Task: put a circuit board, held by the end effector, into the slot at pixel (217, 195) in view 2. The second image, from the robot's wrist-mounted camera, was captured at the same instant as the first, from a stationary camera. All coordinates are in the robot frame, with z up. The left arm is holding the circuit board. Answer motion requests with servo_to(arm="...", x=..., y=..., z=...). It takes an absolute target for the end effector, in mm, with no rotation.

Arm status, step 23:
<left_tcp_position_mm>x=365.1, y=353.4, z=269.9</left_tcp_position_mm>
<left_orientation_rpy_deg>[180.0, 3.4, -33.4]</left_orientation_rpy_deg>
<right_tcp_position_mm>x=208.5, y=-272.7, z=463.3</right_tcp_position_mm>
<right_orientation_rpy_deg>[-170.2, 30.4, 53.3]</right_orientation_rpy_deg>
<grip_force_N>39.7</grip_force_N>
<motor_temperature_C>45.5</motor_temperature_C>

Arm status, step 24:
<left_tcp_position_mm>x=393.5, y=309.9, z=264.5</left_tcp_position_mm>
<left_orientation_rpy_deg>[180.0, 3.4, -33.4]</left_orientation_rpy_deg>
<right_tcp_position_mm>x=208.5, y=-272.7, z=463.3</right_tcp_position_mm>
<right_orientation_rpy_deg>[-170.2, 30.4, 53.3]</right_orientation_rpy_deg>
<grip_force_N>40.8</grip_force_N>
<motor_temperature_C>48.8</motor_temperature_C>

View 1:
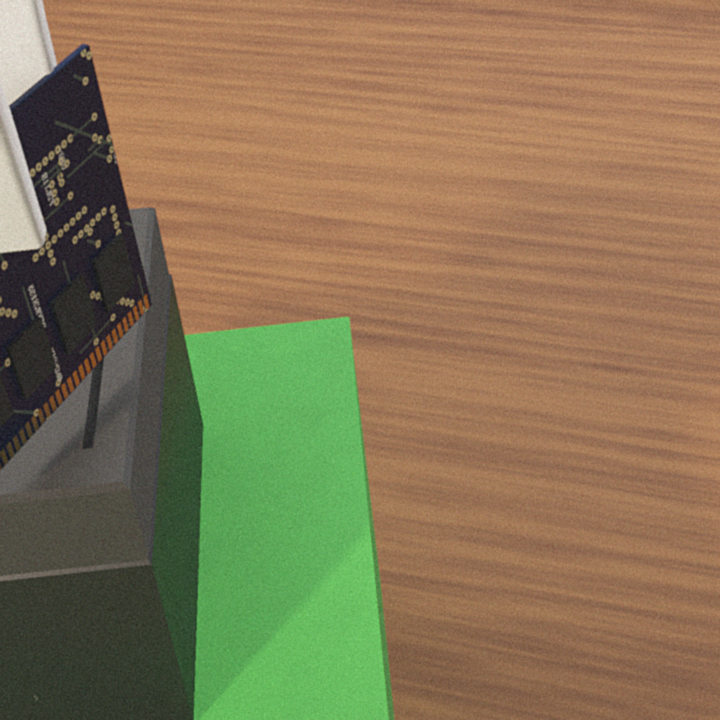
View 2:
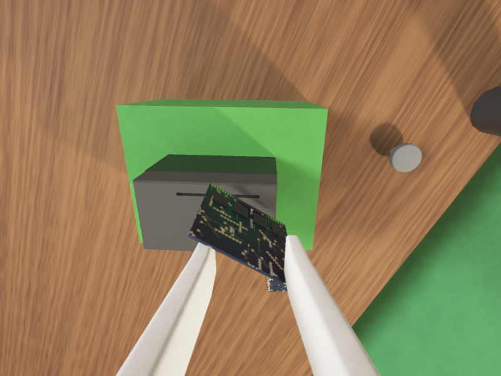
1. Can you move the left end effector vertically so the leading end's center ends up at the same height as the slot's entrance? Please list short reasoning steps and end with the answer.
Now at x=393.5, y=309.9, z=264.5
Move by x=0.0, y=0.0, z=-9.5
x: 393.5 + 0.0 = 393.5
y: 309.9 + 0.0 = 309.9
z: 264.5 - 9.5 = 255.0
So: servo_to(arm="left", x=393.5, y=309.9, z=255.0)
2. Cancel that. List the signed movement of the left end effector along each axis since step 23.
x=28.4, y=-43.5, z=-5.4
